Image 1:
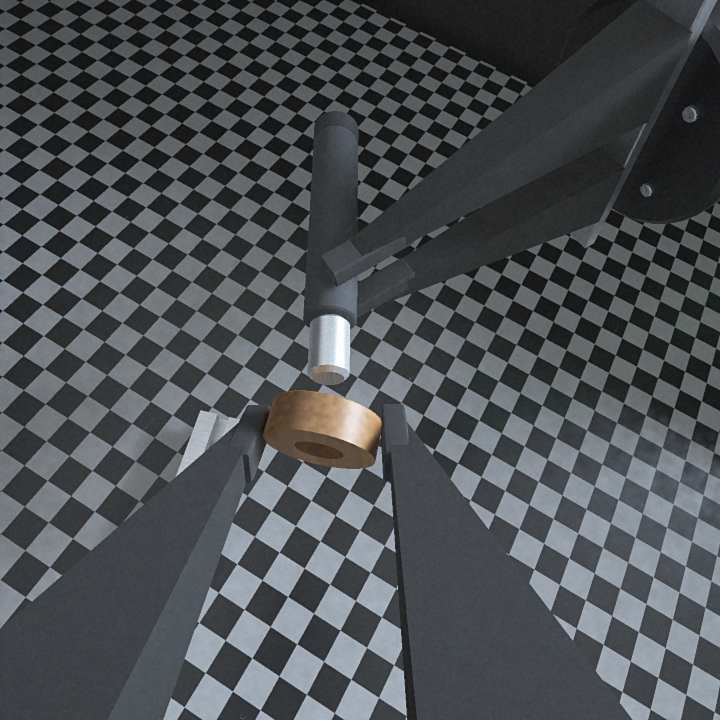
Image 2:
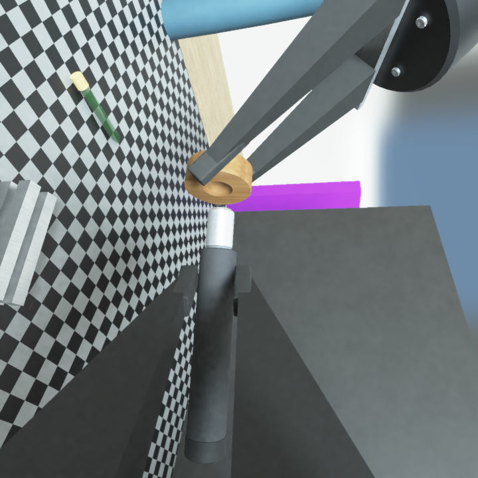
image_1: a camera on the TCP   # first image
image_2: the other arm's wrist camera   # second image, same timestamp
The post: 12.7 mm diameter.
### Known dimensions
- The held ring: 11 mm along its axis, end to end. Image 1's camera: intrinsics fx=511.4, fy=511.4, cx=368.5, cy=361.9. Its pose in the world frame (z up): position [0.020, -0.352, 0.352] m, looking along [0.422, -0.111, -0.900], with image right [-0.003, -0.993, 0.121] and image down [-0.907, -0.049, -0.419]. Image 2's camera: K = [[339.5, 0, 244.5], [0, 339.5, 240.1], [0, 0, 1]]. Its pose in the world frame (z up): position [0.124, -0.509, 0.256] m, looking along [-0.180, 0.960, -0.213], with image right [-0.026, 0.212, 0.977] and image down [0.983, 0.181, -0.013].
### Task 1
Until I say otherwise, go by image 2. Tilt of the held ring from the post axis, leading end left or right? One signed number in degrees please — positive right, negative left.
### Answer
-2
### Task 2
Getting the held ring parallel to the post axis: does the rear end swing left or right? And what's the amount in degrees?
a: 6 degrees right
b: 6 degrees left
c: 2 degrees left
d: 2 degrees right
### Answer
c
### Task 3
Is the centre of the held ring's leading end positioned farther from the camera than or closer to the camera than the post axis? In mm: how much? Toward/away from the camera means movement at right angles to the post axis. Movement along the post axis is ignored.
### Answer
farther, 0.5 mm
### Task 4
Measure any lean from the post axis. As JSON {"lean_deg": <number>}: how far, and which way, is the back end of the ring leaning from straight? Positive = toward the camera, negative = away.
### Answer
{"lean_deg": -11}
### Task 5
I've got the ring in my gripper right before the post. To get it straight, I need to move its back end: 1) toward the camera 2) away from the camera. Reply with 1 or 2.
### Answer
1
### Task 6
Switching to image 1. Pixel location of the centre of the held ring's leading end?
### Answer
(327, 414)
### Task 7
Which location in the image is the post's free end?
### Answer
(328, 378)
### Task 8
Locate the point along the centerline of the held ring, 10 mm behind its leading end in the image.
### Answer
(319, 446)
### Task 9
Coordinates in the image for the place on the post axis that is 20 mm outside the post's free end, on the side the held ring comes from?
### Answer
(326, 442)
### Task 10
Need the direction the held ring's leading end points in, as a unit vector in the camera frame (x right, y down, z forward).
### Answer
[0.19, -0.88, 0.44]
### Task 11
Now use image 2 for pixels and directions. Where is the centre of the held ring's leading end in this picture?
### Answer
(217, 189)
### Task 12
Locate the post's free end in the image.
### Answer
(221, 209)
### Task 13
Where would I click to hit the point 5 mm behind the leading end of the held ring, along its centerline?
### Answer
(218, 180)
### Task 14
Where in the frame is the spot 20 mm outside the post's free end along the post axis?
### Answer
(224, 170)
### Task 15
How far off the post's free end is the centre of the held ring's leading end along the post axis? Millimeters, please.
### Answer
10.4 mm
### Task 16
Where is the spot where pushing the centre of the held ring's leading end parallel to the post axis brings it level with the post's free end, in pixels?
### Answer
(216, 209)
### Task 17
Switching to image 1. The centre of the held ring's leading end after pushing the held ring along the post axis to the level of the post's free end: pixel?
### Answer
(328, 382)
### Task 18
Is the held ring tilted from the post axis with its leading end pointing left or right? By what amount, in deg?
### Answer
right, 11 degrees
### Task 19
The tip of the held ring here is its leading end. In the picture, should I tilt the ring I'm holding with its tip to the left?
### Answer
Yes
